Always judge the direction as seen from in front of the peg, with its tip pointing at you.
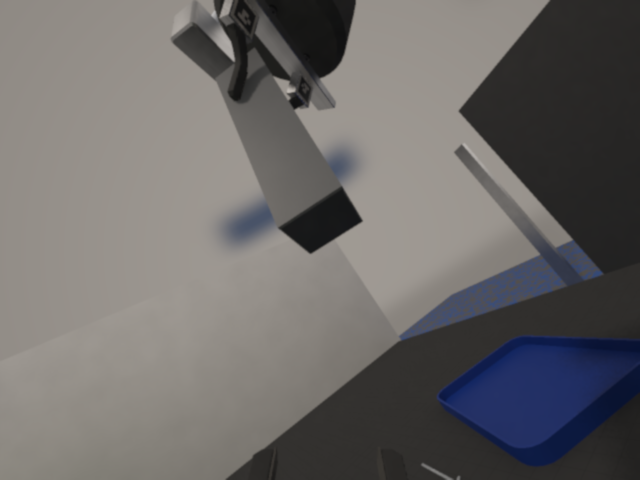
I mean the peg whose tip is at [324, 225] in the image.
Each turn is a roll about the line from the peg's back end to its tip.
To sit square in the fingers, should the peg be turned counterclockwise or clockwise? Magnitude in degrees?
counterclockwise, 10°

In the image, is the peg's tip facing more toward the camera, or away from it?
toward
